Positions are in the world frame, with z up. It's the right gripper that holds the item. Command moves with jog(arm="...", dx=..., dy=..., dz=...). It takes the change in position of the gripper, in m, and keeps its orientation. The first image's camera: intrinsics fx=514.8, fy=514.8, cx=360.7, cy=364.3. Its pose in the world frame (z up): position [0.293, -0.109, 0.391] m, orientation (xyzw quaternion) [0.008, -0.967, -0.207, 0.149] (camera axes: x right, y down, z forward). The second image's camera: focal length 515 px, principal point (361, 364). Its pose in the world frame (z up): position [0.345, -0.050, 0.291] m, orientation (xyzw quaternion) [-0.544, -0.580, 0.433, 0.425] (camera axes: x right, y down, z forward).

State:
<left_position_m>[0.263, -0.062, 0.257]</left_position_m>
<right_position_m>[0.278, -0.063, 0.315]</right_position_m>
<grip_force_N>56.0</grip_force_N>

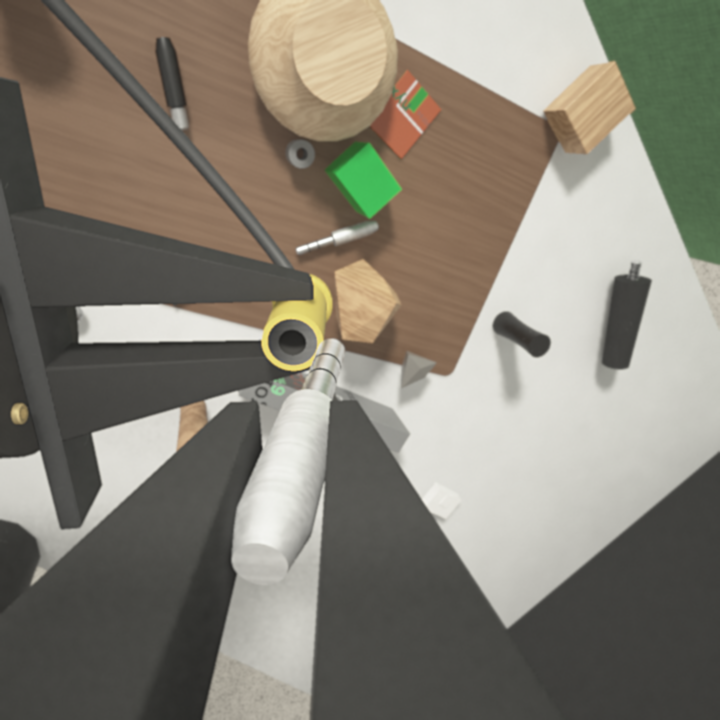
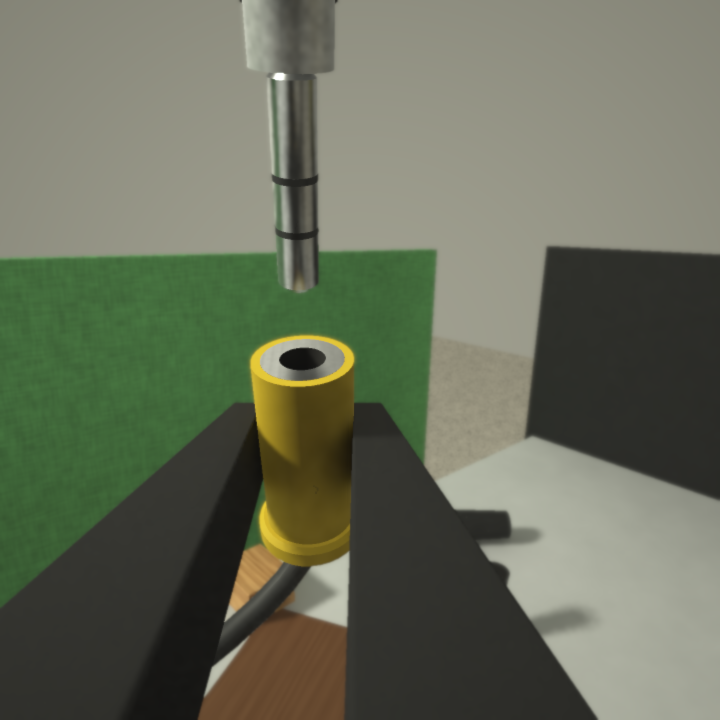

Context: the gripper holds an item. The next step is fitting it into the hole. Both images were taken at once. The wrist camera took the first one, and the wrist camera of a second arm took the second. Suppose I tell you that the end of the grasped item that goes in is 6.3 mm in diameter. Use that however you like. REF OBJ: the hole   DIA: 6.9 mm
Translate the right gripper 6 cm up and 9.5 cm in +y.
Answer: jog(arm="right", dx=0.000, dy=0.095, dz=0.060)

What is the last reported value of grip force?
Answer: 56.0 N
